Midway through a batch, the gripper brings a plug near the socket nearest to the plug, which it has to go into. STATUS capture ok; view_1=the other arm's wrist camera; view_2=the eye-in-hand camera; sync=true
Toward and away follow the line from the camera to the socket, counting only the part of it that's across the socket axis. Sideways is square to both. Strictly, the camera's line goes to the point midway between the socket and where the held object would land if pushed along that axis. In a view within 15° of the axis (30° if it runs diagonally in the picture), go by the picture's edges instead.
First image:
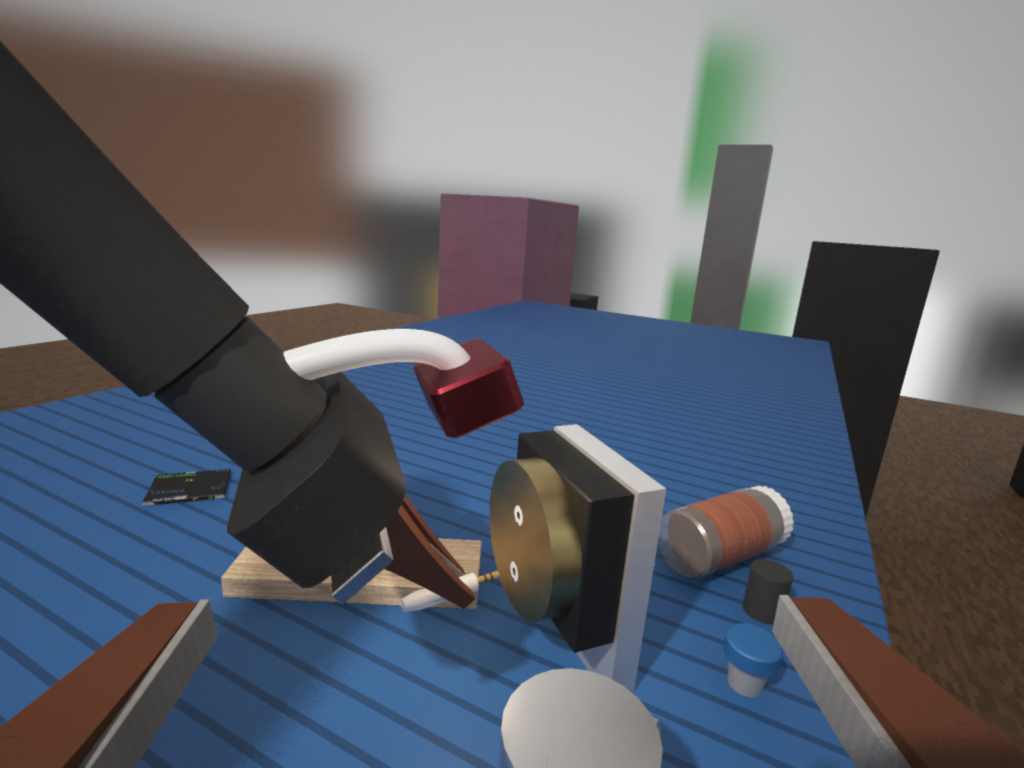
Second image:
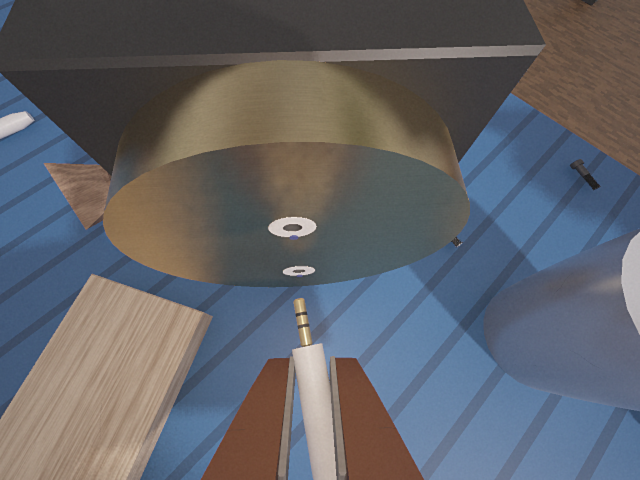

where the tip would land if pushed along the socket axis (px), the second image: [297, 271]
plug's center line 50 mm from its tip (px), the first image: [407, 603]
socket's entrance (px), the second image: [298, 271]
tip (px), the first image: [498, 573]
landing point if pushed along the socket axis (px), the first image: [513, 570]
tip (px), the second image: [298, 299]

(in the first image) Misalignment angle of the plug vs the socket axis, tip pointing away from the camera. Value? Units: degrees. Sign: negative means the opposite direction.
4
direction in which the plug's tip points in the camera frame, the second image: [-0.20, -0.92, 0.32]
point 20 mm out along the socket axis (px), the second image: [302, 336]
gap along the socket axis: 9 mm
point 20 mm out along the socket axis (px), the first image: [478, 578]
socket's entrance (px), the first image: [514, 571]
